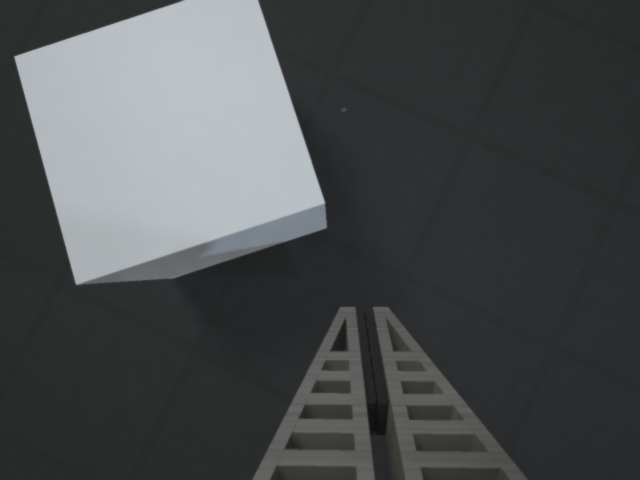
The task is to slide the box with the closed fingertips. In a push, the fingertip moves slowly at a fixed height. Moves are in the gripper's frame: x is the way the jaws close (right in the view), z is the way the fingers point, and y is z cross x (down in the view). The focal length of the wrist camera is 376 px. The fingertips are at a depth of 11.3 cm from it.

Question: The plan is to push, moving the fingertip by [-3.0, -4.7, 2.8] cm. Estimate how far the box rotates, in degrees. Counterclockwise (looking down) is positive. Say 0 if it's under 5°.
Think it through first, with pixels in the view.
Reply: The push goes from [363, 321] to [265, 144].
In the view, it goes mostly up.
The center of mass is at [203, 160].
The push's line passes right of the center of mass.
Pushing up, right of the center of mass, turns it counterclockwise.
Answer: 28

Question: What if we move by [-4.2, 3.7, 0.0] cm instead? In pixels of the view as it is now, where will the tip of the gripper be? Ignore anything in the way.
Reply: [237, 407]

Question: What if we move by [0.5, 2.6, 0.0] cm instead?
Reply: [376, 384]

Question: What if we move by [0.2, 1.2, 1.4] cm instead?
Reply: [365, 324]

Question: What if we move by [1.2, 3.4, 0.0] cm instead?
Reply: [396, 402]
